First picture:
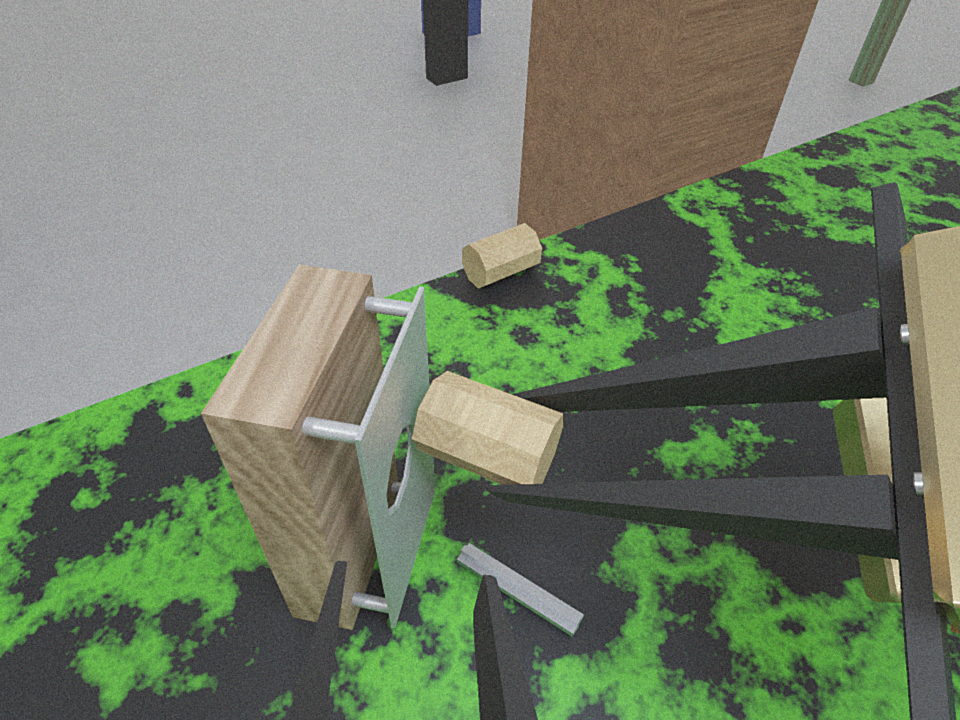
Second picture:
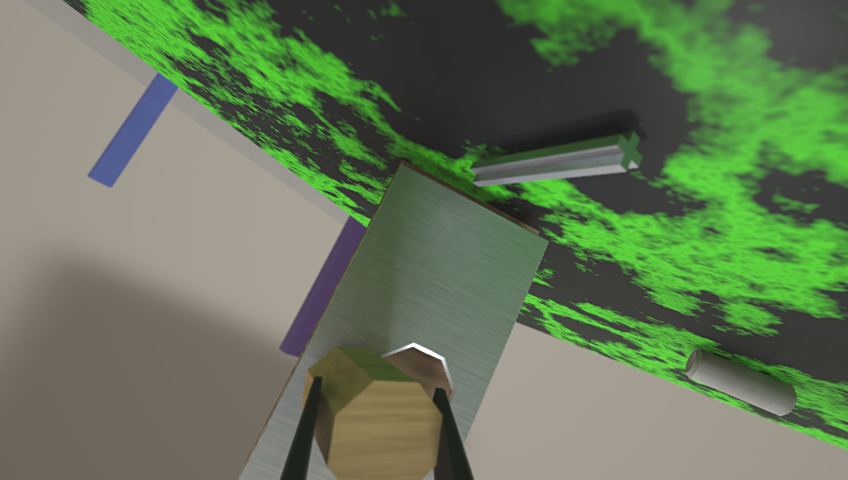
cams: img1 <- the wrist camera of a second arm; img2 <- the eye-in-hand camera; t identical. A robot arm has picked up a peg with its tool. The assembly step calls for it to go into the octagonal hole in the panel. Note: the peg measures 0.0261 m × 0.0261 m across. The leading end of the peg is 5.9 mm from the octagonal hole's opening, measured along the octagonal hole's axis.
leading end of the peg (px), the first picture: (433, 410)
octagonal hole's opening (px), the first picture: (400, 468)
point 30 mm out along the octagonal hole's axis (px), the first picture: (491, 484)
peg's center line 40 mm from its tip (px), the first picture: (543, 454)
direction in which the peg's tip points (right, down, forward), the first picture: [-0.90, -0.32, 0.28]
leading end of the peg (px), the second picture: (346, 389)
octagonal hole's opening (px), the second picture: (410, 390)
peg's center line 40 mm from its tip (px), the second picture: (386, 438)
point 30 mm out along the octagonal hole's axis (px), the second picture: (427, 411)
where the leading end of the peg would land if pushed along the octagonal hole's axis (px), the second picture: (346, 386)
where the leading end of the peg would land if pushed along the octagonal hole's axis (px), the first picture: (415, 407)

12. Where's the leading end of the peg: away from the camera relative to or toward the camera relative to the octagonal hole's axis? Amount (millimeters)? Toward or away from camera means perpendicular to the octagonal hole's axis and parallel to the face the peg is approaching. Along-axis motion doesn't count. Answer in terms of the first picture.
away, 6 mm

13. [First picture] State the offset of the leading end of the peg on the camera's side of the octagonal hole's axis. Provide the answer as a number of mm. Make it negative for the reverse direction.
-6

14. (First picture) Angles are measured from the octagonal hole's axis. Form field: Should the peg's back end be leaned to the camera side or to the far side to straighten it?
The back end should be leaned 8° to the far side.

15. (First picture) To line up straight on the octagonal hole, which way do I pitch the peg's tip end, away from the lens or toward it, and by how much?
Toward the lens, 8°

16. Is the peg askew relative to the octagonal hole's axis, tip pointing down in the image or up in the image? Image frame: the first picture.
up

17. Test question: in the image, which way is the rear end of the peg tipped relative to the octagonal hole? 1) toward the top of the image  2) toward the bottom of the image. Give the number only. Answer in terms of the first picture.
2

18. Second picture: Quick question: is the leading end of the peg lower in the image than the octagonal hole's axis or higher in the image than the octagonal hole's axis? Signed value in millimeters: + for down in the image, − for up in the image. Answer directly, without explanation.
-2
